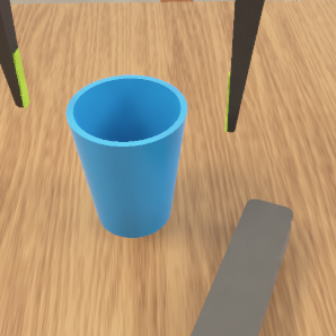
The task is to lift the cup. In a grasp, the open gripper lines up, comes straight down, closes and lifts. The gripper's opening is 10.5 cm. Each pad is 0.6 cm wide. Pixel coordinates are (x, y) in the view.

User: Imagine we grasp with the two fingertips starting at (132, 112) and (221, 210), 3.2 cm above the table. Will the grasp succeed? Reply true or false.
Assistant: false
